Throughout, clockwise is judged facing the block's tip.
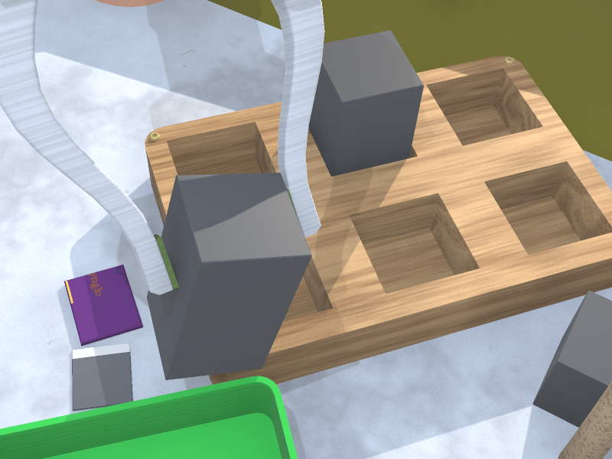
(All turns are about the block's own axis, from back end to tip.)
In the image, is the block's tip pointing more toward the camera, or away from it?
Away

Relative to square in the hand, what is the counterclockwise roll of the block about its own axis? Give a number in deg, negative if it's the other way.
10.2

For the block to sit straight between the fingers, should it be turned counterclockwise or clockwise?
Clockwise
